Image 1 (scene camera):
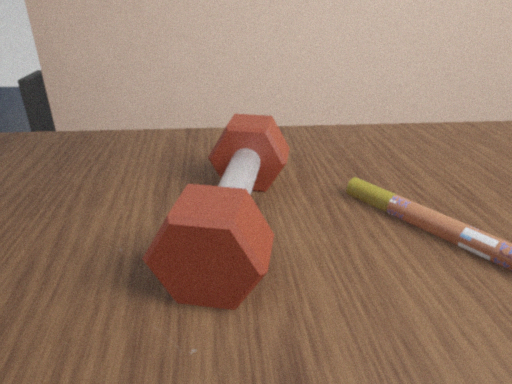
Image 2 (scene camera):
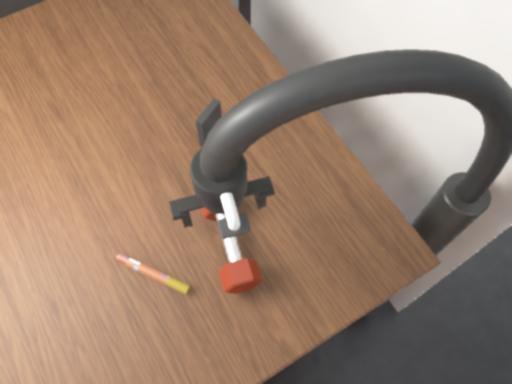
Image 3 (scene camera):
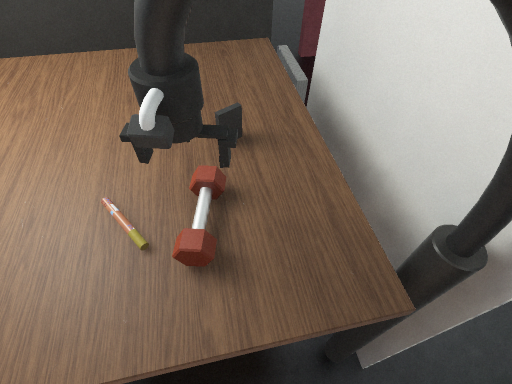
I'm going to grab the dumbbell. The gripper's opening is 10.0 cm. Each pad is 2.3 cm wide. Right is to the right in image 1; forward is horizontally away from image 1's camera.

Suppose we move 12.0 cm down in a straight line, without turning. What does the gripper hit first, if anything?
Nothing
